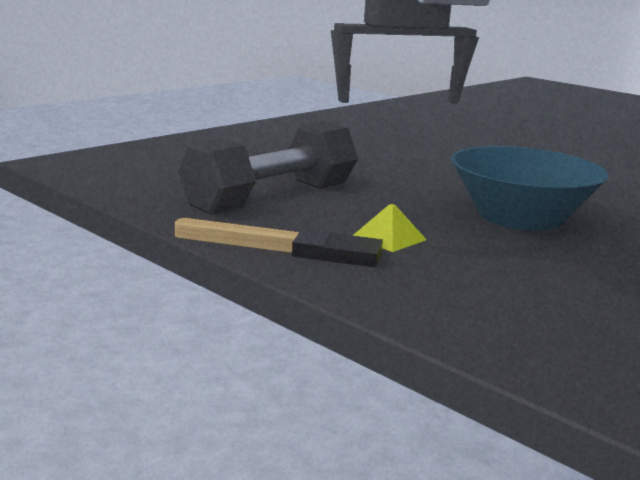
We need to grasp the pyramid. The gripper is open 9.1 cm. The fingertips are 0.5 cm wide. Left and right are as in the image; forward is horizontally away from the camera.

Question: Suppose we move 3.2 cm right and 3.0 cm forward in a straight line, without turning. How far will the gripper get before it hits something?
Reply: All the way
